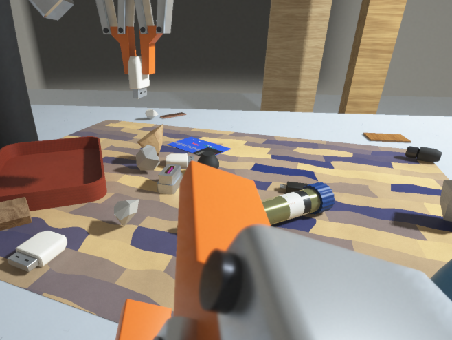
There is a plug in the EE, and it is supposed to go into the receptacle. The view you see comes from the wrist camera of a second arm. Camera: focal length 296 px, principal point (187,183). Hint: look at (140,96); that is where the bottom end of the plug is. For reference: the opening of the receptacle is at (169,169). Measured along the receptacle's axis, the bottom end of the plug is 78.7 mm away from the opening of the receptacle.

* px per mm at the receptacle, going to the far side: 0.4
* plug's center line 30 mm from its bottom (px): (138,64)

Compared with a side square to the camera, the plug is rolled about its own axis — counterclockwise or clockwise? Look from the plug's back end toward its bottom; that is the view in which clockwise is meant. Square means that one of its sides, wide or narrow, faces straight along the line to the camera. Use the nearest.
clockwise

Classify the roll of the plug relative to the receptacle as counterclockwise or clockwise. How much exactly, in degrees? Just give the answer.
0°

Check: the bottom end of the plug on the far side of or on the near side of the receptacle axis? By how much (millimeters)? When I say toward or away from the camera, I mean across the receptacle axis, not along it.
Can't tell exactly from this view: probably between 4 mm to the near side and 8 mm to the far side. I'd look again from closer, or from another side.
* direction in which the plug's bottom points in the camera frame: [-0.01, 0.91, 0.42]
